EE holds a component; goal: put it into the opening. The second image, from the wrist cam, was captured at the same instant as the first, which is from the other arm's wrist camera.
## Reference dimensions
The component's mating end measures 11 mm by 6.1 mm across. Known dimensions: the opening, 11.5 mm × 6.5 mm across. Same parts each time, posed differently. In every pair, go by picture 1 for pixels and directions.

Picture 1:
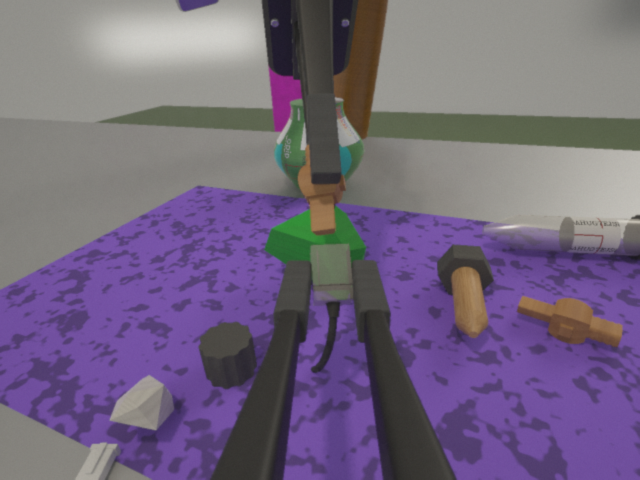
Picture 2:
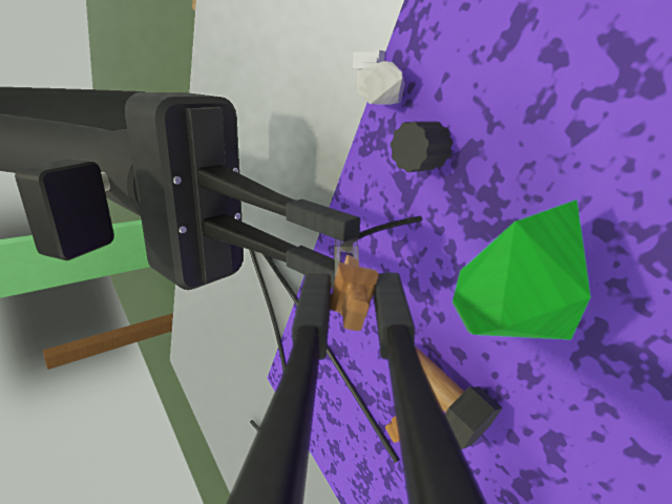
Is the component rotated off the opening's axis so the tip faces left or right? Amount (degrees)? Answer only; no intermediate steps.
0 degrees
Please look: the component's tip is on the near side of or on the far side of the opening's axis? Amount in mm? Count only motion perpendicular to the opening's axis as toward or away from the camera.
1.7 mm to the far side
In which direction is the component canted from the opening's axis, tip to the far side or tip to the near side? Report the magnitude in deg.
2 degrees to the near side
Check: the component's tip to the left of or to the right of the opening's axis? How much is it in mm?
1.5 mm left
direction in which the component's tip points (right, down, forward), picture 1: [0.06, 0.92, -0.38]

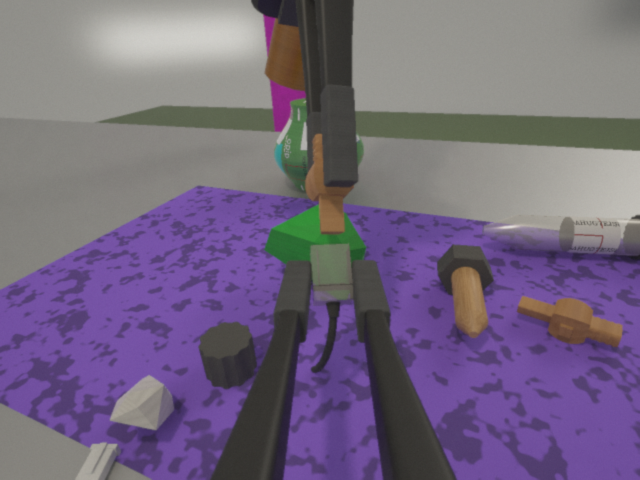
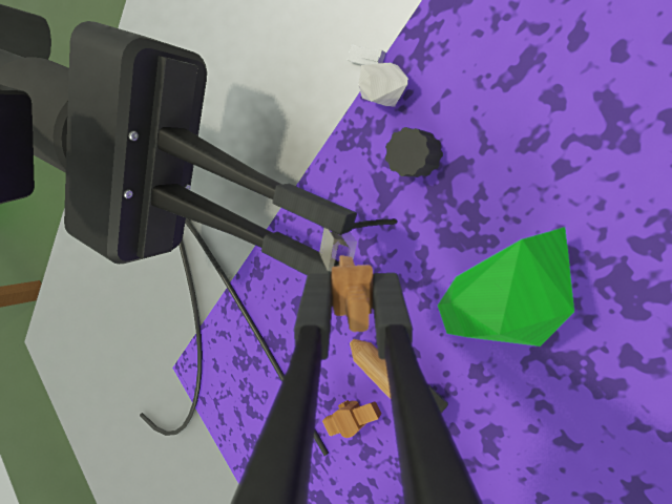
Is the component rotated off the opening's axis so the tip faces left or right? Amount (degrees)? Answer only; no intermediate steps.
1 degree left
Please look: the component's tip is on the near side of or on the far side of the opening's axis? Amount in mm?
0.6 mm to the far side
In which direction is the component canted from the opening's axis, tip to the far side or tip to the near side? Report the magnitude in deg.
7 degrees to the far side
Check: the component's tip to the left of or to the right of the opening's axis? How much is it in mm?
1.6 mm right
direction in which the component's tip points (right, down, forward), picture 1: [0.04, 0.98, -0.22]

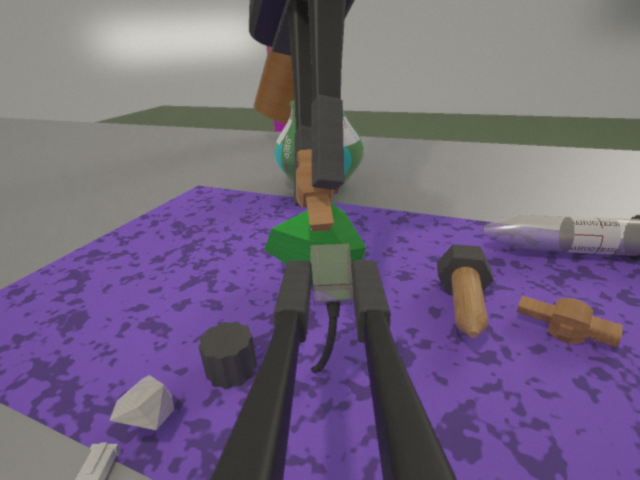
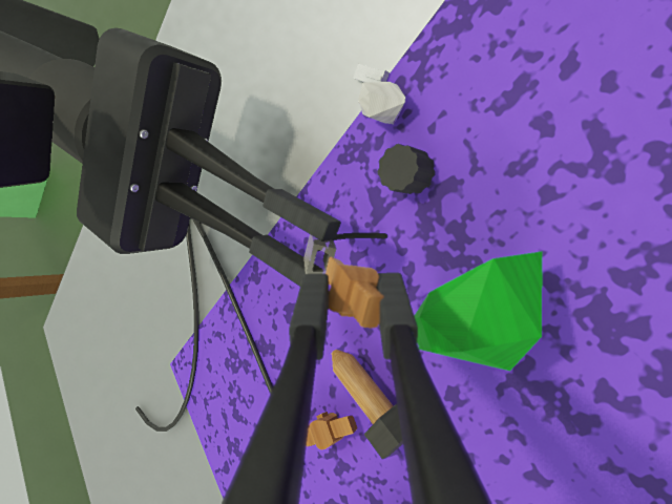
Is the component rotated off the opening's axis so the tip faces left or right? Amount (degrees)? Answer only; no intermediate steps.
5 degrees right
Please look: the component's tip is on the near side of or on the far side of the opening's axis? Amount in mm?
3.8 mm to the far side
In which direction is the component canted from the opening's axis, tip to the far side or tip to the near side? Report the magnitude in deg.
11 degrees to the near side
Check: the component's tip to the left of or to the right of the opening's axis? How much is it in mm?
2.6 mm left
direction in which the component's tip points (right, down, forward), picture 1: [0.14, 0.84, -0.52]

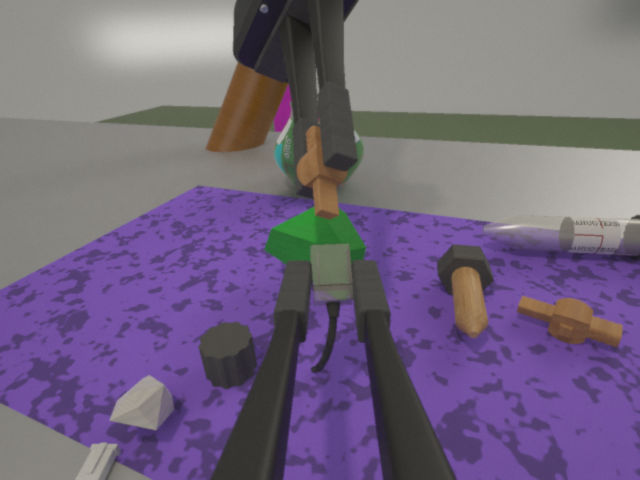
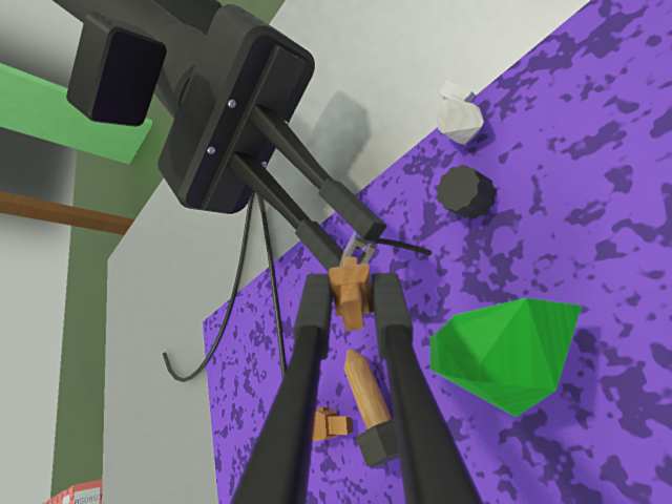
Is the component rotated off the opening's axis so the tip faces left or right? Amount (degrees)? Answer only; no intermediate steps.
1 degree right
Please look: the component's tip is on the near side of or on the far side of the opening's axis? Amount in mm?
2.1 mm to the near side
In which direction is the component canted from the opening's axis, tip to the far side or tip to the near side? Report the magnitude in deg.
4 degrees to the near side
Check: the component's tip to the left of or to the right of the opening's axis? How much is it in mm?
0.1 mm left
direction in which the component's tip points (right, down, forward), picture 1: [0.07, 0.91, -0.41]

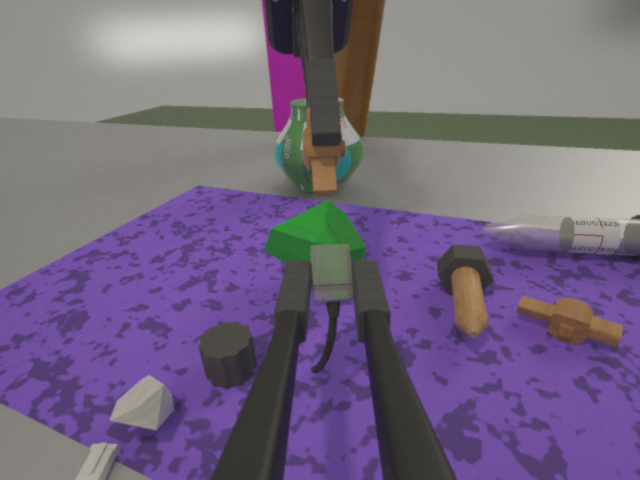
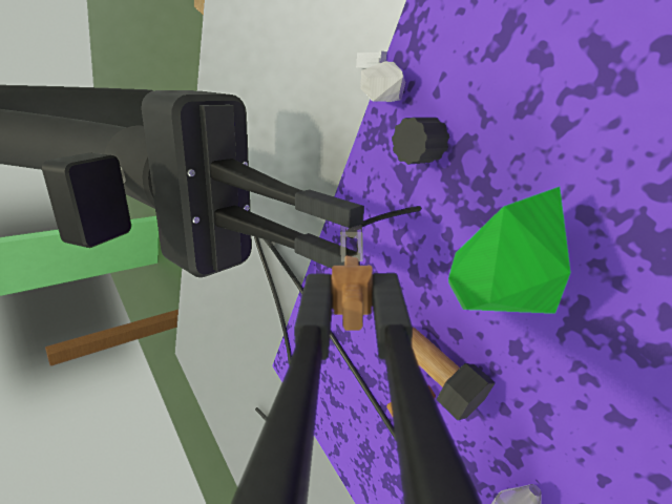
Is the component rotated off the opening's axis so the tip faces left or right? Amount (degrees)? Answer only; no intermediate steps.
0 degrees
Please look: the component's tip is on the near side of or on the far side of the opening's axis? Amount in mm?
0.0 mm
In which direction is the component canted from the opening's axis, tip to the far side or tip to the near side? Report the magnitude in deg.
0 degrees
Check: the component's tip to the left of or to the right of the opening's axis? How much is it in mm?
0.0 mm
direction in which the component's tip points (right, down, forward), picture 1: [0.06, 0.94, -0.34]

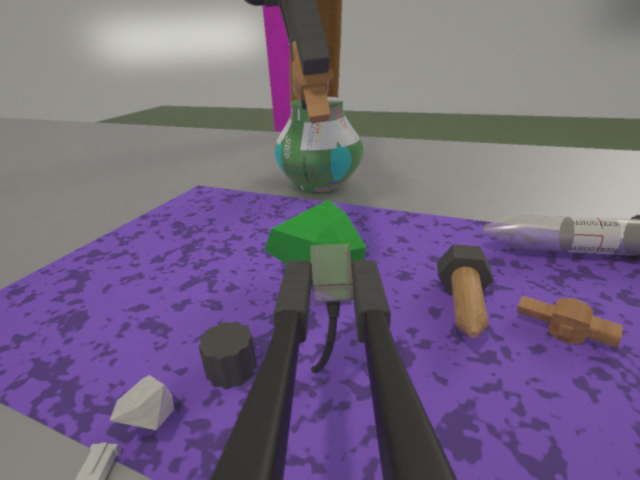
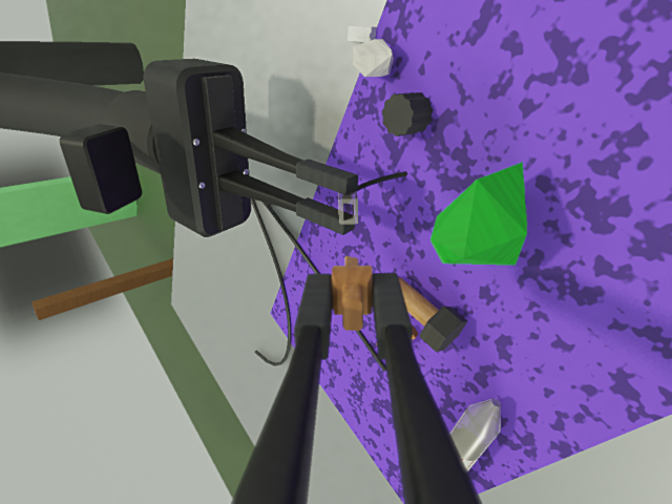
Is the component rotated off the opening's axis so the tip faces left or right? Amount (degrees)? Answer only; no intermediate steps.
7 degrees right
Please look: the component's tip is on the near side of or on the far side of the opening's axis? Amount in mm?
1.6 mm to the near side
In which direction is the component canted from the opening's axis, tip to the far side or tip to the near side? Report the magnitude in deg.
3 degrees to the far side
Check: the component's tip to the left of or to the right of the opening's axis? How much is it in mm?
0.2 mm right
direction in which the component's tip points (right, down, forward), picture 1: [0.19, 0.94, -0.29]
